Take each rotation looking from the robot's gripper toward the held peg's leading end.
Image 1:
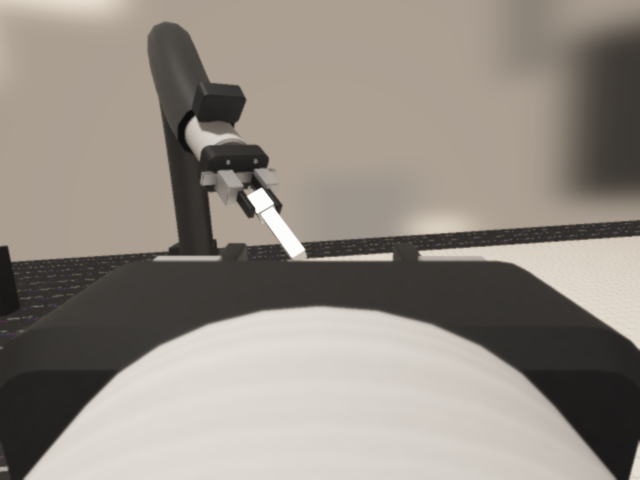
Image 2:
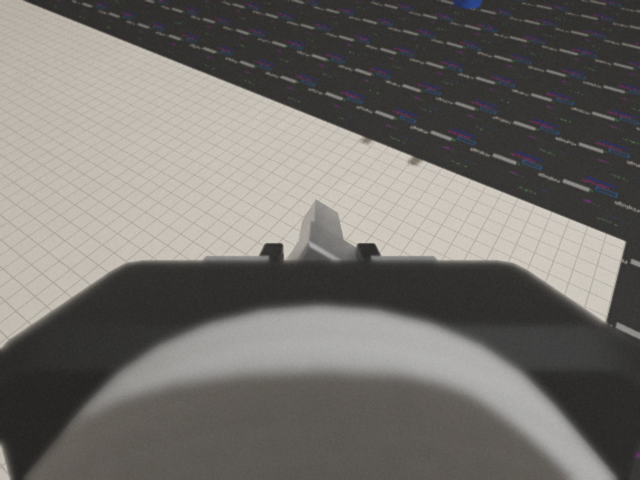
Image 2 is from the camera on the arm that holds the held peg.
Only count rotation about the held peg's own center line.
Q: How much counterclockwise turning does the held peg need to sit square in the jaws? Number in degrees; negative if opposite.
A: 31
